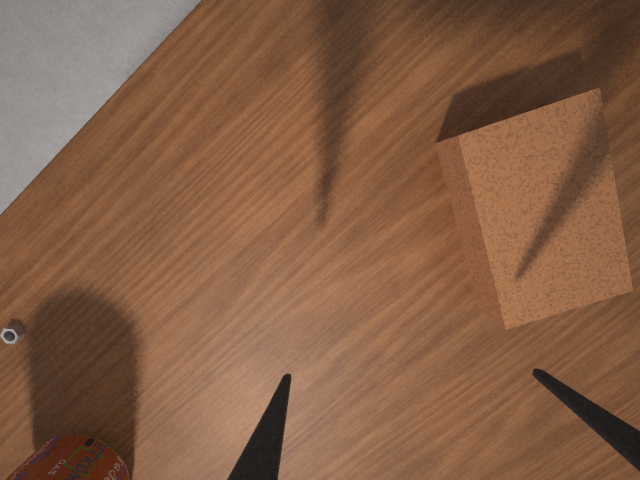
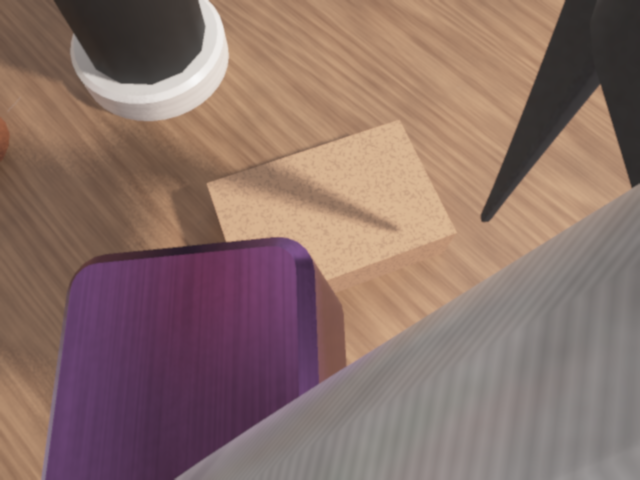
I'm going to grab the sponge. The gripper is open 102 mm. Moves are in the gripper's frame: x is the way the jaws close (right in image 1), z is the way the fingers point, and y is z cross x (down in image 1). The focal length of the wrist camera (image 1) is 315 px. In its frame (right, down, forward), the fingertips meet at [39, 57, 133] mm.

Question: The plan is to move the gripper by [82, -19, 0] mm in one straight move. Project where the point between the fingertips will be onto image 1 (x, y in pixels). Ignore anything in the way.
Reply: [612, 329]

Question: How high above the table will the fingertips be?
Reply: 65 mm

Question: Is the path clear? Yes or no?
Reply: Yes
